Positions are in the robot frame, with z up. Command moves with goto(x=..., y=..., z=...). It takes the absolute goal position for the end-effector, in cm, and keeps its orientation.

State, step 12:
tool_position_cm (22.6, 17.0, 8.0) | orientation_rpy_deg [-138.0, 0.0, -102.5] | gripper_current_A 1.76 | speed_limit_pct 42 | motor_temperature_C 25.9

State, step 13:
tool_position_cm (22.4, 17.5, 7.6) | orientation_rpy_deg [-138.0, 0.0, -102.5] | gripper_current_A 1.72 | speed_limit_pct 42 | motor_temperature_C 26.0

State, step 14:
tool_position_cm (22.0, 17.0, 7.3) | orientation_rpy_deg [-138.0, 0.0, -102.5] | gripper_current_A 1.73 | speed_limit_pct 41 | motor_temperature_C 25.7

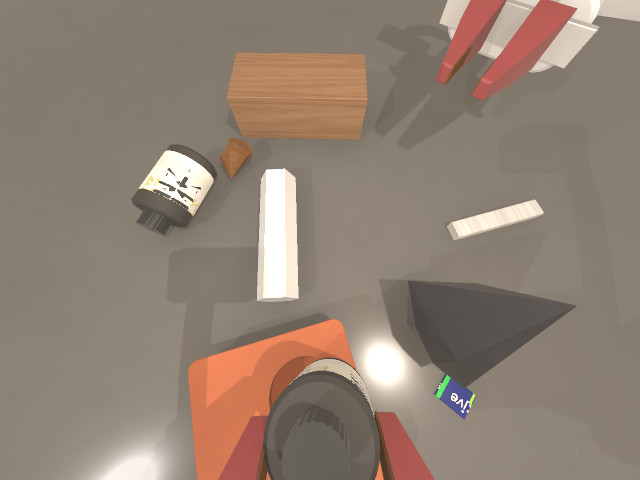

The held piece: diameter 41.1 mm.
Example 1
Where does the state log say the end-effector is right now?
(22.0, 17.0, 7.3)
